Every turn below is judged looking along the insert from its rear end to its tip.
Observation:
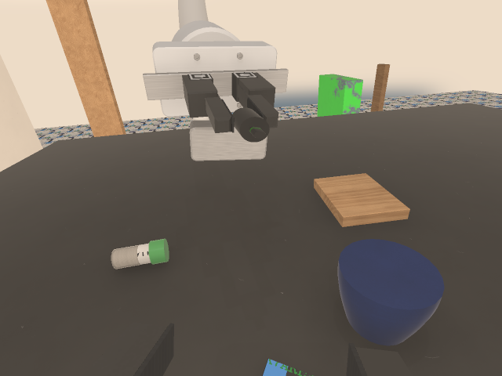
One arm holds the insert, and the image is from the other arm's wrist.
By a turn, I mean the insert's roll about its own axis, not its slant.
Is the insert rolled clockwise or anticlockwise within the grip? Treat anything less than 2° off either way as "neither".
Anticlockwise
